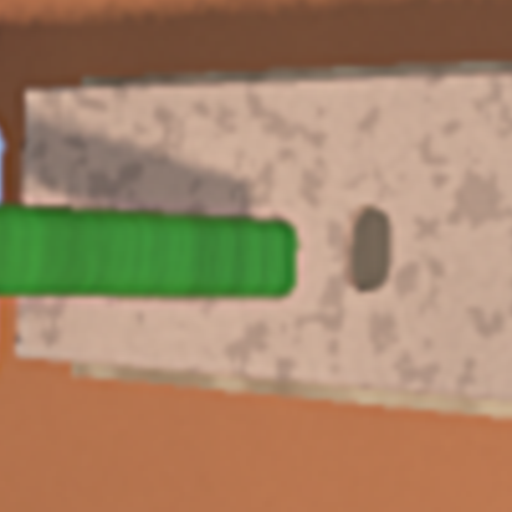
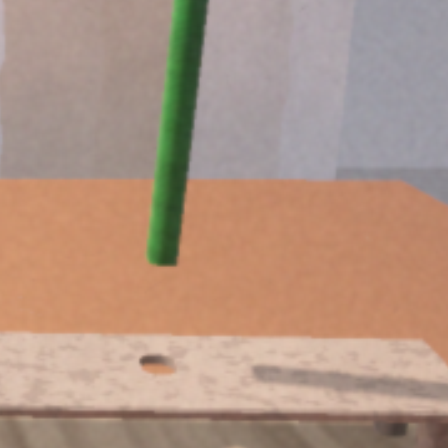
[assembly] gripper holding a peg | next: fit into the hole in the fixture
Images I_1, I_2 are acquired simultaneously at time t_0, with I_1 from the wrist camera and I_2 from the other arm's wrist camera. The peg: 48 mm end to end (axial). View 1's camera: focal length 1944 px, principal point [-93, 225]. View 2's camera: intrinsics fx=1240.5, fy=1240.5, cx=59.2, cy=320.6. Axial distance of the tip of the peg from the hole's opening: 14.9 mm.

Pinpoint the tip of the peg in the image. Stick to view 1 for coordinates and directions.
[278, 258]
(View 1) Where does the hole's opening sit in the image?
[367, 248]
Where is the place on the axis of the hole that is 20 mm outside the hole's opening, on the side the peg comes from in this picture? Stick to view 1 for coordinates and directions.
[241, 242]
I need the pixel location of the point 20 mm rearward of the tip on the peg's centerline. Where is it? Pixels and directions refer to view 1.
[125, 253]
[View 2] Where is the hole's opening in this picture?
[158, 364]
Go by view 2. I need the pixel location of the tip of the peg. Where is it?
[161, 259]
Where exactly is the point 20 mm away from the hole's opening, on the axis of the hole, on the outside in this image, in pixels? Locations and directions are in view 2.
[167, 225]
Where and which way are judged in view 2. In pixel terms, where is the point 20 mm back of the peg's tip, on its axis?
[178, 114]
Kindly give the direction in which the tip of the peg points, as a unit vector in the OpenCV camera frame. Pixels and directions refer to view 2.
[-0.08, 0.95, 0.31]
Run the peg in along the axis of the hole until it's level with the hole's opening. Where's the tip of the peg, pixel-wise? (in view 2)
[154, 361]
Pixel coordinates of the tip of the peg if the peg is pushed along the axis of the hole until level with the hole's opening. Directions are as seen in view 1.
[369, 262]
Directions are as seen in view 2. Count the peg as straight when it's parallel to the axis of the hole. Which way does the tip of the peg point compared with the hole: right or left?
Left
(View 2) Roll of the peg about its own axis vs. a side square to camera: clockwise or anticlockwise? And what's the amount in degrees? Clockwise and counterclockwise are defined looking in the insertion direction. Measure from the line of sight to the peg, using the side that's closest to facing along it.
9° anticlockwise
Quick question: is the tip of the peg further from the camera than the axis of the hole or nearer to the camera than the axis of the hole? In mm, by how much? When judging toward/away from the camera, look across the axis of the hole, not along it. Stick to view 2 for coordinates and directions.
1.2 mm further
